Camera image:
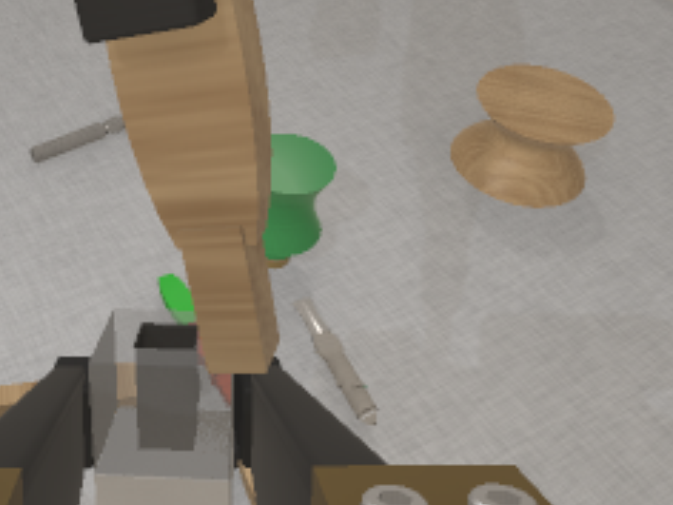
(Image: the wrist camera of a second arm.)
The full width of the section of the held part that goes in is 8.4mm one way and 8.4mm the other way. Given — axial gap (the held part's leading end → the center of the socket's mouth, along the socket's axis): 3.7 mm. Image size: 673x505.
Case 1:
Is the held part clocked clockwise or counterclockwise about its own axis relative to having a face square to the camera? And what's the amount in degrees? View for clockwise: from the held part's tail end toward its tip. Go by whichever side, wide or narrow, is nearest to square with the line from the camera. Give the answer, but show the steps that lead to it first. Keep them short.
Across its tip, its midline runs from [218, 358] to [272, 358]
Square to the camera, that would run from [217, 363] to [273, 352]
So it's rolled about 21° clockwise
So: clockwise, 21°

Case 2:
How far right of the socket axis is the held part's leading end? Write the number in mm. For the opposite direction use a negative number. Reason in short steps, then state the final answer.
Tip at [245, 358], socket at [167, 335]
Gap along the axis ≈ 3.7 mm
Pushed straight in, it lands at [244, 381]
Its miss has a component of 76.9 px right
Scale that way ≈ 6.57 px/mm
Offset = 76.9 / 6.57 = 11.7 mm
So: 11.7

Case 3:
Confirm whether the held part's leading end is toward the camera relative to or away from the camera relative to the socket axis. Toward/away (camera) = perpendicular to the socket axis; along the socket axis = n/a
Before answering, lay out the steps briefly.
Tip at [245, 358], socket at [167, 335]
Gap along the axis ≈ 3.7 mm
Pushed straight in, it lands at [244, 381]
Its miss has a component of 45.0 px toward the camera
Scale that way ≈ 2.93 px/mm
Offset = 45.0 / 2.93 = 15.4 mm
So: toward

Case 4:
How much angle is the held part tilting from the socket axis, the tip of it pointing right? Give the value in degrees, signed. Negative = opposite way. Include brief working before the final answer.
Tip at [245, 358]
30 mm back along its center line: [205, 154]
If it were straight, that would be at [249, 146]
The difference has a component of 44.3 px left
At about 7.89 px/mm, that's 44.3 / 7.89 = 5.6 mm
Its tail end leans asin(5.6 / 30) = 11° that way, so its tip points right
So: 11

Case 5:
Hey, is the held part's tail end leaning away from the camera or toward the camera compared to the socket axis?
toward

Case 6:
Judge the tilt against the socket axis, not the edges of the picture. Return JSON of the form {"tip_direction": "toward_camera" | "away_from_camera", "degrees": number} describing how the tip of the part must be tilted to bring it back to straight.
{"tip_direction": "toward_camera", "degrees": 4}

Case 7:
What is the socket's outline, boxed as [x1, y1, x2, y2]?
[134, 323, 197, 349]

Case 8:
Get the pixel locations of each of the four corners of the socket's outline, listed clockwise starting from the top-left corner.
[143, 323], [197, 325], [193, 349], [134, 347]

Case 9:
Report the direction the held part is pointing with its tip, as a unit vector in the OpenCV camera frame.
[0.19, 0.90, 0.39]

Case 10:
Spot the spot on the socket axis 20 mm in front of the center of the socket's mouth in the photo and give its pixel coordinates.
[165, 216]
